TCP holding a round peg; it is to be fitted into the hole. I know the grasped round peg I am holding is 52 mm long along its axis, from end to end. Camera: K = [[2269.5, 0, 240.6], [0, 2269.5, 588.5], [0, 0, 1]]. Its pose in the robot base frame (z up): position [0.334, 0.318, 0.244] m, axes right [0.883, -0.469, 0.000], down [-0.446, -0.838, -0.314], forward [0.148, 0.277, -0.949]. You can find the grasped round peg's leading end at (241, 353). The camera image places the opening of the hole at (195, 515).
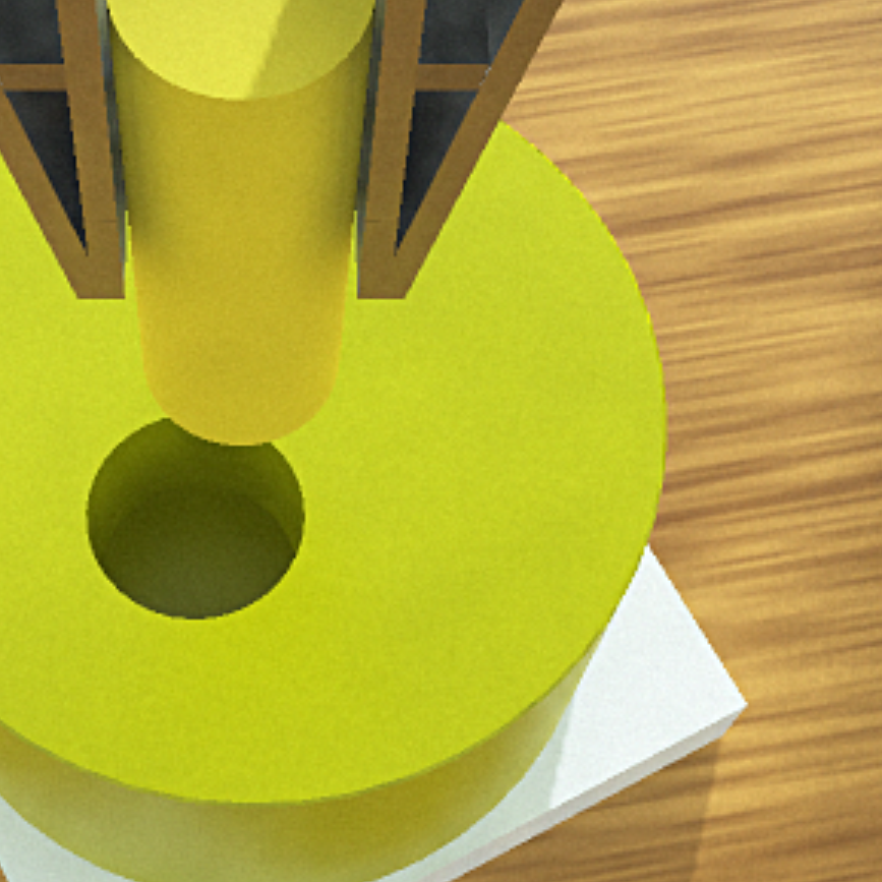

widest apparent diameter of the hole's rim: 218 px
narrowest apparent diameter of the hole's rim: 204 px
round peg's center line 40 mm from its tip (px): (241, 88)
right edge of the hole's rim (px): (304, 512)
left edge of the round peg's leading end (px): (142, 356)
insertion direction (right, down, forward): [0.00, 0.31, 0.95]
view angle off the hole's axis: 20 degrees
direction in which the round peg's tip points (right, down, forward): [0.00, 0.31, 0.95]
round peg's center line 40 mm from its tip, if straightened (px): (241, 88)
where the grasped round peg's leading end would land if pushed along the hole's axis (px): (241, 468)

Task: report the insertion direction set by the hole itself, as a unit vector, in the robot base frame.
[0.00, 0.00, -1.00]

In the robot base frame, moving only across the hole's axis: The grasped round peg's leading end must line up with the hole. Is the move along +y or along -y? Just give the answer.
-y

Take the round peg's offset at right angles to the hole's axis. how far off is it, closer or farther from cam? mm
farther, 4.3 mm

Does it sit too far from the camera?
Yes.

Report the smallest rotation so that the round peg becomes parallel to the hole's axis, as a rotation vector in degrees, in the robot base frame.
[0, 0, 0]
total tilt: 0 degrees
